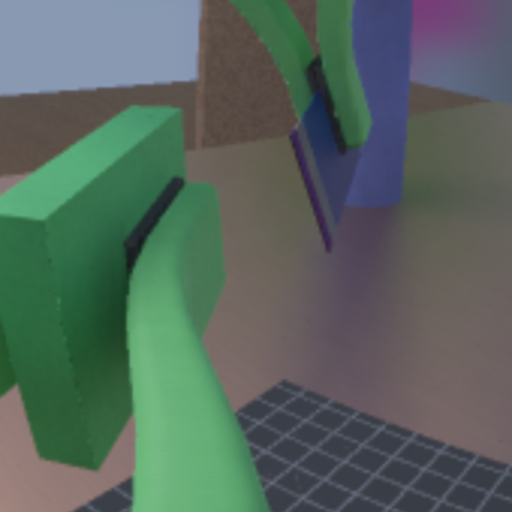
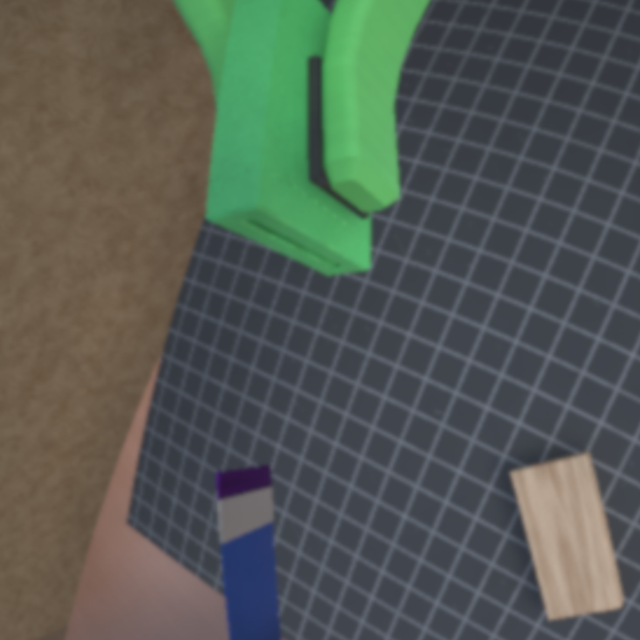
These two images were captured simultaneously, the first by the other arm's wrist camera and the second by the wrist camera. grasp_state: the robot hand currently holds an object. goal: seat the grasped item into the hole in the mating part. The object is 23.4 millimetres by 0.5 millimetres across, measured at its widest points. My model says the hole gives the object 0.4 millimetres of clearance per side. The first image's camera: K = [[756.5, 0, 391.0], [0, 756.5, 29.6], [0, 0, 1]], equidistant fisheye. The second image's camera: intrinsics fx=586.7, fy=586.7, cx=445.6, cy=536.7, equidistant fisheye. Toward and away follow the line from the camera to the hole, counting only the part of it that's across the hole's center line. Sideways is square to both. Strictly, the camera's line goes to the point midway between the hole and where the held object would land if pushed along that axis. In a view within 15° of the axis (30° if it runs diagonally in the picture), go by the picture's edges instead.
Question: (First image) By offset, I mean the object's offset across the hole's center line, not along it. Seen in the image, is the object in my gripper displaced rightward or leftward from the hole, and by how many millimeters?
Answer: Rightward, 17.8 mm
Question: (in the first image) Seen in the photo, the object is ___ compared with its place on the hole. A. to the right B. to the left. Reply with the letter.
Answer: A
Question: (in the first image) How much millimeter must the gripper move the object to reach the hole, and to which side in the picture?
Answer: 17.8 mm to the left
